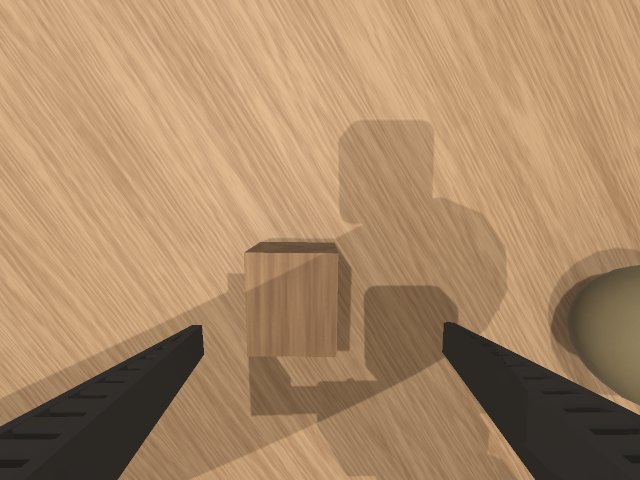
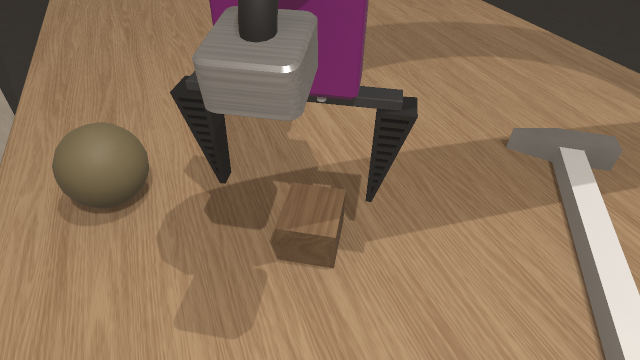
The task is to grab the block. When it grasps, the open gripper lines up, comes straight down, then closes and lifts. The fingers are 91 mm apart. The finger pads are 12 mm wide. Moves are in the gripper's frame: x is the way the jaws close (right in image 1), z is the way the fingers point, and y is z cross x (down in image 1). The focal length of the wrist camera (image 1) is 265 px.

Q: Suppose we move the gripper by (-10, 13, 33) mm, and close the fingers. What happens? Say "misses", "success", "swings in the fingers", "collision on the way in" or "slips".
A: success
